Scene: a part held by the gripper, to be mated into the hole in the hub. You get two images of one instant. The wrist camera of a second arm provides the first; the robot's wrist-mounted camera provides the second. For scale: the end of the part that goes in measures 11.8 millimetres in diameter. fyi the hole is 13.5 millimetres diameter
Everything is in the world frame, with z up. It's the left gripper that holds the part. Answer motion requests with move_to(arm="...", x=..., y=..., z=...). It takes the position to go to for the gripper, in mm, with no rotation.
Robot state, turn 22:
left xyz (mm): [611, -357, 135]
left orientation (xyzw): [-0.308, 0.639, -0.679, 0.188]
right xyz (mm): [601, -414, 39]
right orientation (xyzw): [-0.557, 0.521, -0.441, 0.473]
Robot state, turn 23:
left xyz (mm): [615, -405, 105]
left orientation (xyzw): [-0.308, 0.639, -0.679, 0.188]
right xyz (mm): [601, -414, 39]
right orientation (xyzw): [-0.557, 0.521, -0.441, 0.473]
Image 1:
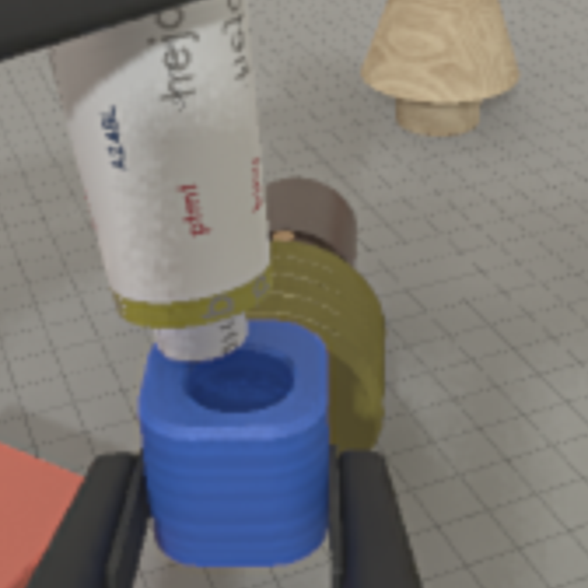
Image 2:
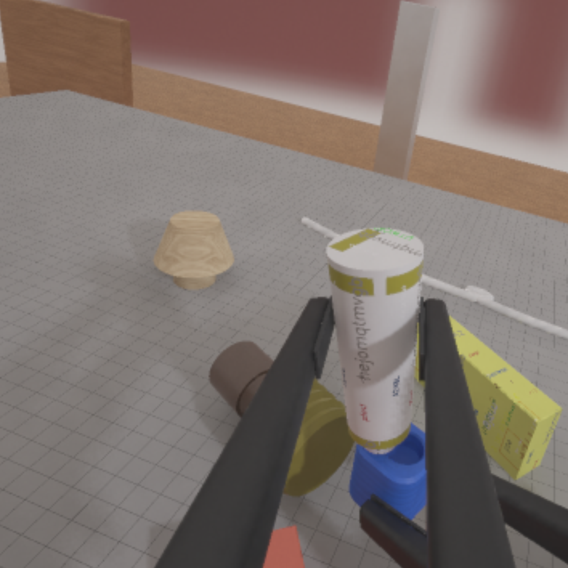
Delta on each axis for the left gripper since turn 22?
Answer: [4, -48, -30]
